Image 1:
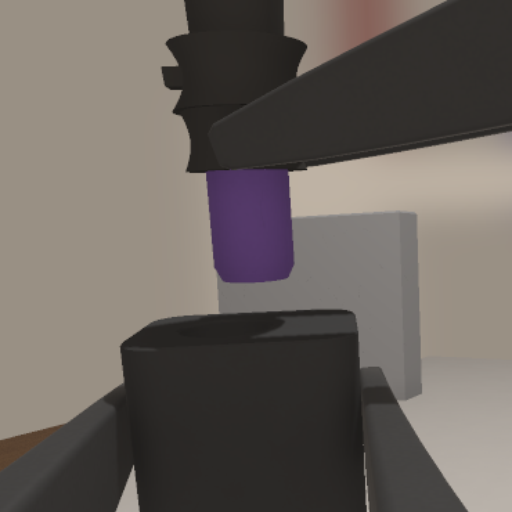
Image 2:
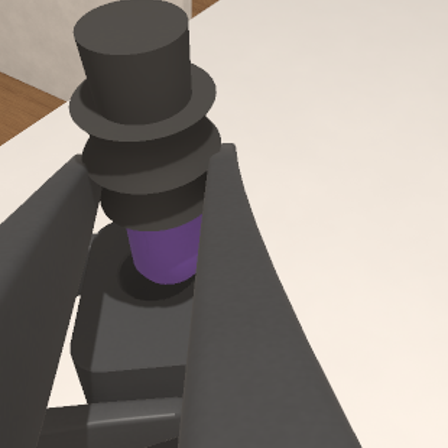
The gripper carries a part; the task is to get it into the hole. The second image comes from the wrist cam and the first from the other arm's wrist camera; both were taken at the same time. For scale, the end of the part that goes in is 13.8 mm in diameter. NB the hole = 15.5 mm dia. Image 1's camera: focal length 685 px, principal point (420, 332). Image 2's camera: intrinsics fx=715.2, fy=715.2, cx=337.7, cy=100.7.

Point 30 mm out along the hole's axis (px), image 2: (137, 154)

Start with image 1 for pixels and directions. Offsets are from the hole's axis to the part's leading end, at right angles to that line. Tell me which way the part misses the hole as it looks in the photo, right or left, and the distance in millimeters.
Right, 5.7 millimeters
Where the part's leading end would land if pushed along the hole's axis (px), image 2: (176, 287)
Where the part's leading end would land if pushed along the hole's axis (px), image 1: (259, 321)
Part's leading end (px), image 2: (172, 260)
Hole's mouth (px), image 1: (225, 327)

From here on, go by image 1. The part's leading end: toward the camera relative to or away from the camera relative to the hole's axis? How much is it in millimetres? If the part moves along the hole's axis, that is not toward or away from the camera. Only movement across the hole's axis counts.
Away, 3.2 mm
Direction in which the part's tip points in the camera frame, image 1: [0.03, 0.98, 0.20]

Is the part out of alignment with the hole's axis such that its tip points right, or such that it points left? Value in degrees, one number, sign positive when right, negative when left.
0

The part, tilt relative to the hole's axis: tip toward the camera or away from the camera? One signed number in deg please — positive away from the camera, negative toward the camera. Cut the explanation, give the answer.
0
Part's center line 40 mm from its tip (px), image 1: (237, 37)
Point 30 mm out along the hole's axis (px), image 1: (210, 147)
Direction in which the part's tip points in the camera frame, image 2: [-0.02, 0.81, 0.59]
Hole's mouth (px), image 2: (158, 268)
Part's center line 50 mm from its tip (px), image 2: (133, 34)
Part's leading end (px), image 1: (255, 278)

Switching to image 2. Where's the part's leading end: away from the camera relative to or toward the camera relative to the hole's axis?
Toward
